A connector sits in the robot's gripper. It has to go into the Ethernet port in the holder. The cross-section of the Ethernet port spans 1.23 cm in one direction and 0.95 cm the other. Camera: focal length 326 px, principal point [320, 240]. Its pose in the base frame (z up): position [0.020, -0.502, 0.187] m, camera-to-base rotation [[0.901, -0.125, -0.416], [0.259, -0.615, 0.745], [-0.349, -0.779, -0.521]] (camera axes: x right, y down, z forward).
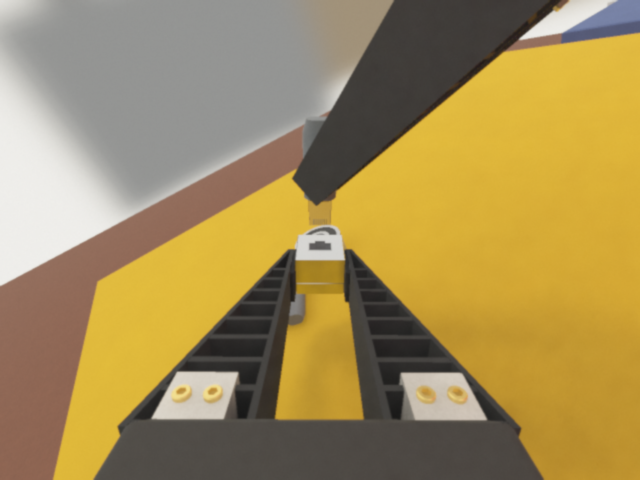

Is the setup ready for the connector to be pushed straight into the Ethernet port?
Yes. It's lined up and straight, so guide it straight in.

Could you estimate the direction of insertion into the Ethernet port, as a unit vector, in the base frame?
[-0.33, -0.14, -0.93]

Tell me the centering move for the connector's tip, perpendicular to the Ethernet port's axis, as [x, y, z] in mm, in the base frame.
[0.1, 0.0, -0.1]

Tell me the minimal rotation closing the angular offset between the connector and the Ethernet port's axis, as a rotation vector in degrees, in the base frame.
[0, 0, 0]
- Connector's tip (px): [319, 222]
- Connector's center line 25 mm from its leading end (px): [320, 178]
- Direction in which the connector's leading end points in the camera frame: [0.00, 0.86, 0.52]
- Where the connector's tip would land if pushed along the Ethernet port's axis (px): [319, 246]
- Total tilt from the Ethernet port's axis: 0°
